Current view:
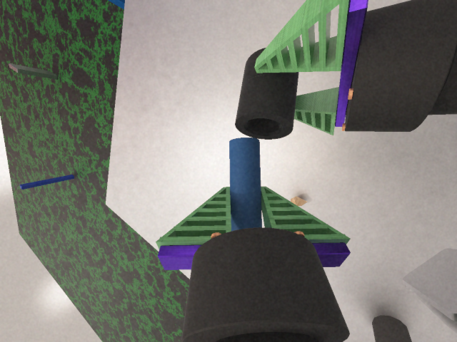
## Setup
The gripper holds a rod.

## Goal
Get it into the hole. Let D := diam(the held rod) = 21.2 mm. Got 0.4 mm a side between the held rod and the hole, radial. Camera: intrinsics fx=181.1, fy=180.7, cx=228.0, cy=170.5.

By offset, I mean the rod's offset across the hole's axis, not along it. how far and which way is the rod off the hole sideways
11 mm left
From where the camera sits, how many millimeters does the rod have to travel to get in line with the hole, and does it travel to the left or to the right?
11 mm, to the right
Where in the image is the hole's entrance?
(263, 128)
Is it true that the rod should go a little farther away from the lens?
No
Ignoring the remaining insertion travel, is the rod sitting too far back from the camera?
Yes.
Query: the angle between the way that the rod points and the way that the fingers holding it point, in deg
47°
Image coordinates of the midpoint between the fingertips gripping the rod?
(244, 189)
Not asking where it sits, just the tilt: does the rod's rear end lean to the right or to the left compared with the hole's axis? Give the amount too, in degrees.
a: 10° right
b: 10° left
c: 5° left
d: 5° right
a
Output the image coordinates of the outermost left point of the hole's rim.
(246, 126)
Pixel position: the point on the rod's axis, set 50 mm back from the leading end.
(245, 214)
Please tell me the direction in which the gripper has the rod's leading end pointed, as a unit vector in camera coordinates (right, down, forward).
[-0.01, -1.00, 0.08]
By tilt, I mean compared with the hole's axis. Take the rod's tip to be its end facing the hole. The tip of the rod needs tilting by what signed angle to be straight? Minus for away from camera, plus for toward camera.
-8°
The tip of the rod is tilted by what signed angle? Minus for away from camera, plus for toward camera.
+8°
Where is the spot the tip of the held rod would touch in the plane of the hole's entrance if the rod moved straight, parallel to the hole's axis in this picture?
(246, 129)
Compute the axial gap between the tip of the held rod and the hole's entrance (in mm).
9 mm
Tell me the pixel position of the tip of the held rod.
(244, 141)
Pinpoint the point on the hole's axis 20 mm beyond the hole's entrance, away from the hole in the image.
(259, 156)
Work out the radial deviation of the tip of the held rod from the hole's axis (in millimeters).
13 mm
